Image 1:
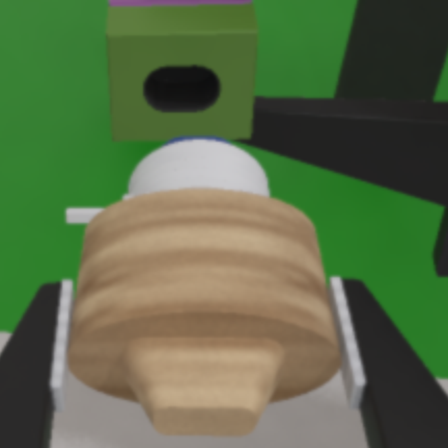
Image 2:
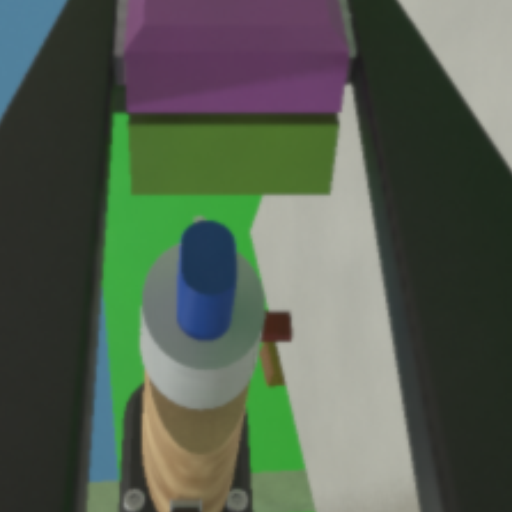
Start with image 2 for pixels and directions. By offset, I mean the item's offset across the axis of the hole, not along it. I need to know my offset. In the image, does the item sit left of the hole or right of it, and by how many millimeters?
Left of it, 1.8 mm
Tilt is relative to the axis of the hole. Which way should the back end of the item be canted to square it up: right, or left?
It should be canted right.
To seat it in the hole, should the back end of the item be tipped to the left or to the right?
right
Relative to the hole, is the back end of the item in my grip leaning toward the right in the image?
No
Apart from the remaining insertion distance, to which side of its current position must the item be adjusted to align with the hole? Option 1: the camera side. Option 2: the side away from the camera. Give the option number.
2
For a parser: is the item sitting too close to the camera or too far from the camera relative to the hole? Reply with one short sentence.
It is too close to the camera.
